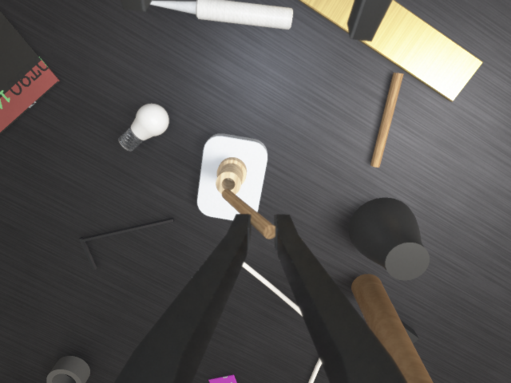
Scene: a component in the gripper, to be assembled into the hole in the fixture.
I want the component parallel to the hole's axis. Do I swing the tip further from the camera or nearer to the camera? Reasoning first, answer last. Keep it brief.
Tip at (226, 194)
50 mm back along its center line: (262, 225)
If it were straight, that would be at (214, 235)
The difference has a component of 19.4 px nearer to the camera
At about 2.2 px/mm, that's 19.4 / 2.2 = 8.8 mm
Its back end leans asin(8.8 / 50) = 10° that way, so its tip points further from the camera
=> Nearer
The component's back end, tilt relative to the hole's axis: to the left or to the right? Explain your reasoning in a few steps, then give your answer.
Tip at (226, 194)
50 mm back along its center line: (262, 225)
If it were straight, that would be at (214, 235)
The difference has a component of 43.0 px to the right
At about 2.41 px/mm, that's 43.0 / 2.41 = 17.8 mm
Its back end leans asin(17.8 / 50) = 21° that way, so its tip points to the left
=> Right
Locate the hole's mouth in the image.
(228, 184)
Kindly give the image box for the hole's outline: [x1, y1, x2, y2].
[221, 177, 235, 190]
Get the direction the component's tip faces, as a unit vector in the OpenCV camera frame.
[-0.35, -0.23, 0.91]
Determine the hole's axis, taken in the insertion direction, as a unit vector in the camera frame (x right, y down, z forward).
[0.04, -0.31, 0.95]
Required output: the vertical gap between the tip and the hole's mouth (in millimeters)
8.6 mm
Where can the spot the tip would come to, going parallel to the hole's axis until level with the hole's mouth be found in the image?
(228, 189)
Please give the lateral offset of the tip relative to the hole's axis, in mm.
2.9 mm
